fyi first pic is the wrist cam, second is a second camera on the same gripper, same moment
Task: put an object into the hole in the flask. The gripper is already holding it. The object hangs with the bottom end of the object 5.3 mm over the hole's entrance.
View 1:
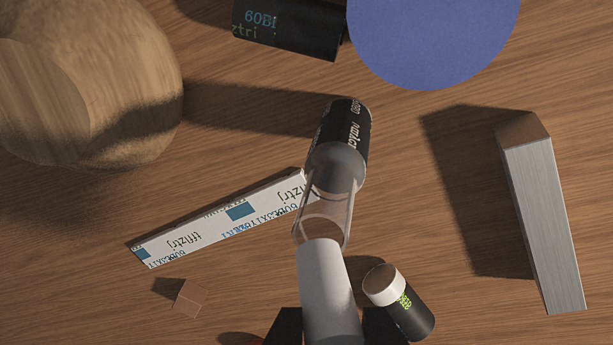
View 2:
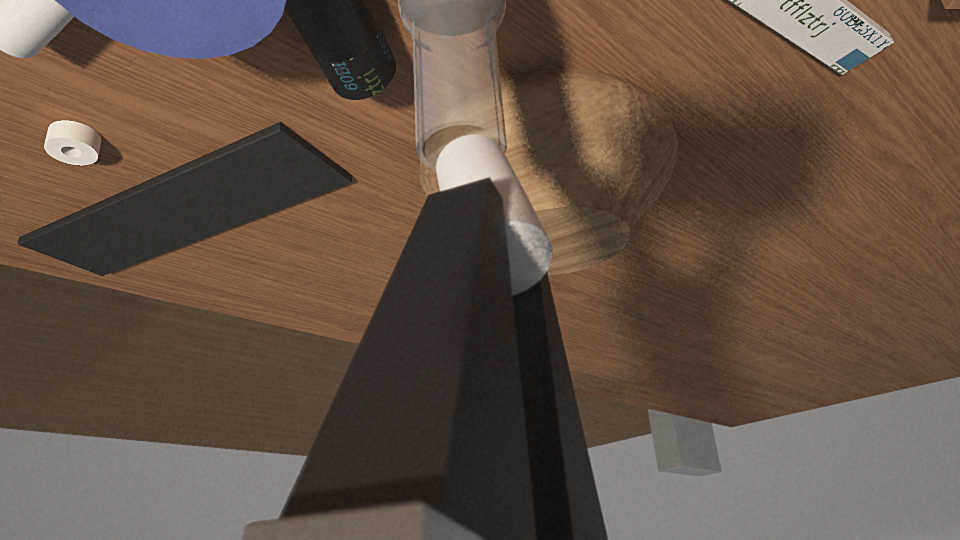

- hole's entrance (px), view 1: (319, 236)
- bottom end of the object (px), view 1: (317, 250)
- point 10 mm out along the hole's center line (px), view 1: (315, 255)
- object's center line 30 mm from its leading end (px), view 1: (333, 333)
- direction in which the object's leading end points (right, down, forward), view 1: [-0.15, -0.74, 0.66]
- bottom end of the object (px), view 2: (470, 165)
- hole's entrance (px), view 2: (461, 149)
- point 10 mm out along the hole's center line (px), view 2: (463, 185)
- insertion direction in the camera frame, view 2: [-0.06, -0.90, 0.43]
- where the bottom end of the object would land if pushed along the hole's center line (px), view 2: (469, 146)
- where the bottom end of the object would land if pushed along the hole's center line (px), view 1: (319, 241)

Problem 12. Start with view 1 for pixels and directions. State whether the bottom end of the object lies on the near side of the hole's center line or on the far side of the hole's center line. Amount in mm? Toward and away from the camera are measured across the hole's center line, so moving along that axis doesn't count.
far side, 2.0 mm

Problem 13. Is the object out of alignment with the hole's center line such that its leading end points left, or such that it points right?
left

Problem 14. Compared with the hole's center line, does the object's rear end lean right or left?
right

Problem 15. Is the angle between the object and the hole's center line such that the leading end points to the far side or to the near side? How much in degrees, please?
near side, 14°

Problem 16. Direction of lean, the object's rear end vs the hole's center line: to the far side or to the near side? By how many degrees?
far side, 14°

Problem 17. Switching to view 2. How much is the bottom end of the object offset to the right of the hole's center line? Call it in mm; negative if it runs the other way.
+1.9

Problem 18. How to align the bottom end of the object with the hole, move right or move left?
left
